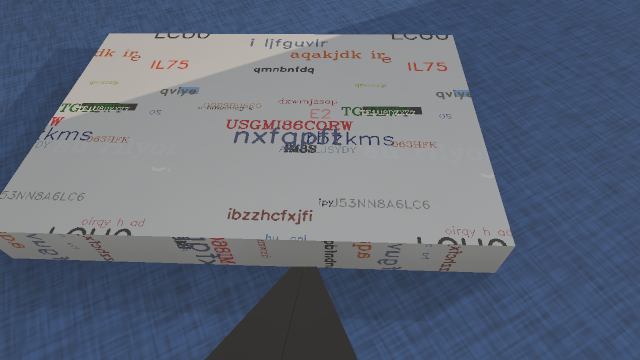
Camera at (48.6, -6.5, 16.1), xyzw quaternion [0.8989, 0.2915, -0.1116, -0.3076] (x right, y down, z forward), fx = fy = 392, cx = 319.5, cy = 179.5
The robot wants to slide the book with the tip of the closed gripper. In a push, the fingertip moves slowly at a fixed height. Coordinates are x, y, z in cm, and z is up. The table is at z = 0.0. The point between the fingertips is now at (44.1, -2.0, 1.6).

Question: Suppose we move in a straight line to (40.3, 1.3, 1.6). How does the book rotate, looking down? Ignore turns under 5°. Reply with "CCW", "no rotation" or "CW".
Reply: no rotation

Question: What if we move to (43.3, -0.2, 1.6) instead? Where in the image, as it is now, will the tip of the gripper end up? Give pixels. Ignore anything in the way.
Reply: (315, 240)

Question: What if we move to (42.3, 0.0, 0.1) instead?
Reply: (301, 242)

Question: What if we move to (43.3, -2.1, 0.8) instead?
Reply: (289, 282)

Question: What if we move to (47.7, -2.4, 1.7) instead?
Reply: (377, 350)

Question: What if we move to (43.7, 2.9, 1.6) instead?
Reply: (363, 196)

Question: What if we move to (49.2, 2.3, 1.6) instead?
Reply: (472, 271)

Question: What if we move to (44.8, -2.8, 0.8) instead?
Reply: (307, 319)
